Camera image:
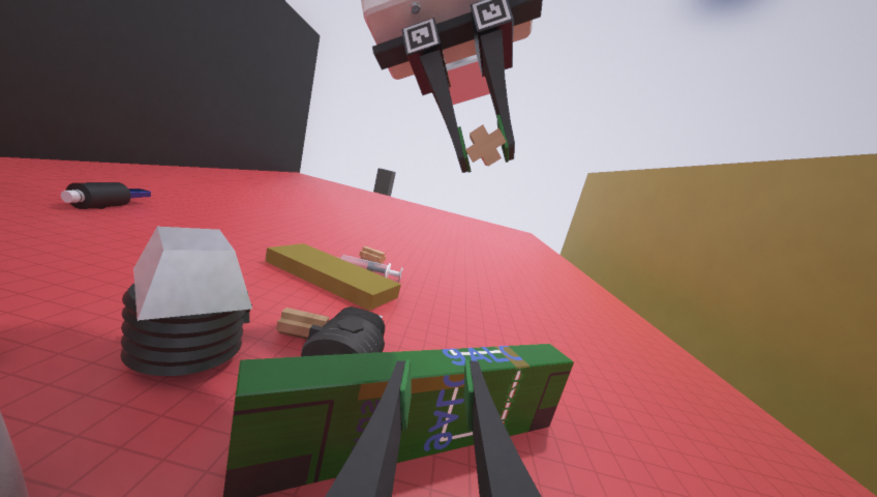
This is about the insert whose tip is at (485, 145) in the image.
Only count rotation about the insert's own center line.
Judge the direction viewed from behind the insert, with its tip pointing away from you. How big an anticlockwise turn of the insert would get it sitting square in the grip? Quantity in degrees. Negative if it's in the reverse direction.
+17
